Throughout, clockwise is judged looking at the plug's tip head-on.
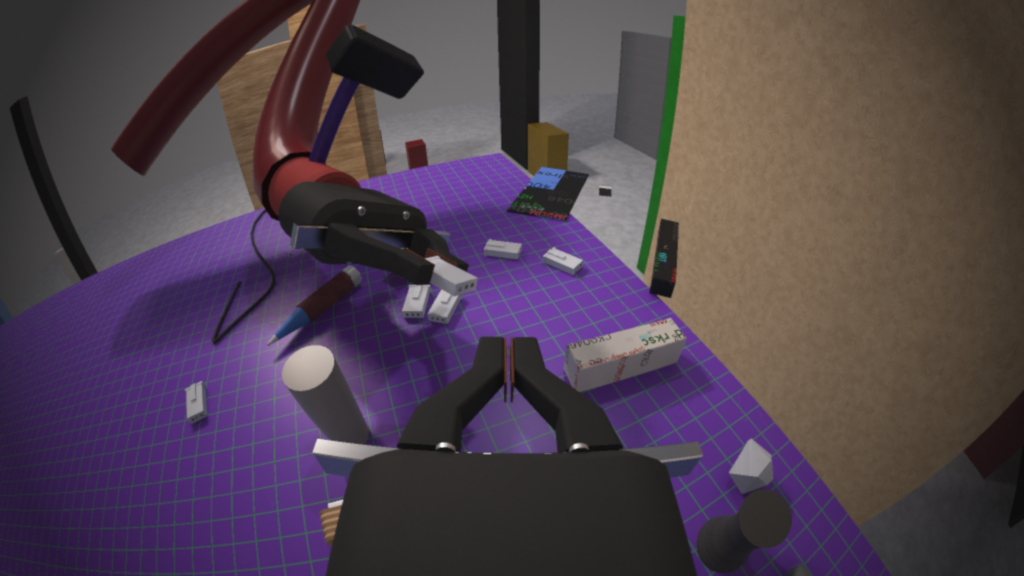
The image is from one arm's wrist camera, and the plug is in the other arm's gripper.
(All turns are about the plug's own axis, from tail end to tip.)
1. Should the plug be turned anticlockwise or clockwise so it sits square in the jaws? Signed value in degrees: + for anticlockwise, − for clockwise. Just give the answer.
-10
